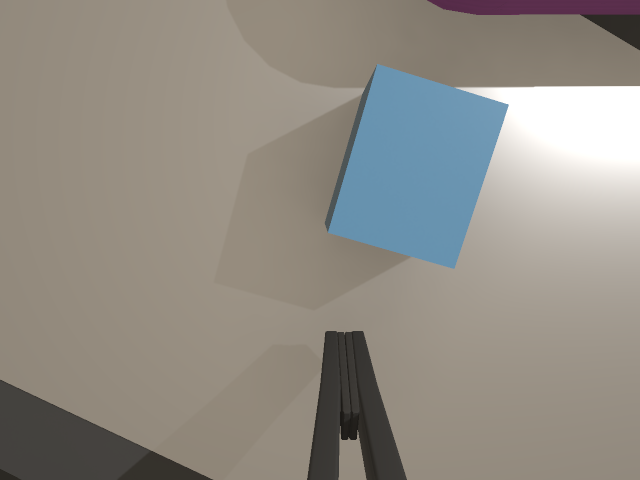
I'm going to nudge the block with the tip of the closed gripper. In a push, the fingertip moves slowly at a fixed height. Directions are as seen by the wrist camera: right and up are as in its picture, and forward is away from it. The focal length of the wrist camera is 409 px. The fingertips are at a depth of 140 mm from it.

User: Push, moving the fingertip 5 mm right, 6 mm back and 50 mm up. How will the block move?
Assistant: It slides, and turns clockwise by about 15° (seen from above).

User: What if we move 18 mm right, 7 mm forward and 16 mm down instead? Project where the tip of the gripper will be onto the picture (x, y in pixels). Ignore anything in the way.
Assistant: [393, 386]

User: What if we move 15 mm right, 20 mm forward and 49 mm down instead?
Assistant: [380, 458]

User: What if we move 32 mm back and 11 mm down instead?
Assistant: [350, 419]

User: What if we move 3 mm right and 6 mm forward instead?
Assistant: [351, 341]

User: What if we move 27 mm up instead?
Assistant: [343, 267]
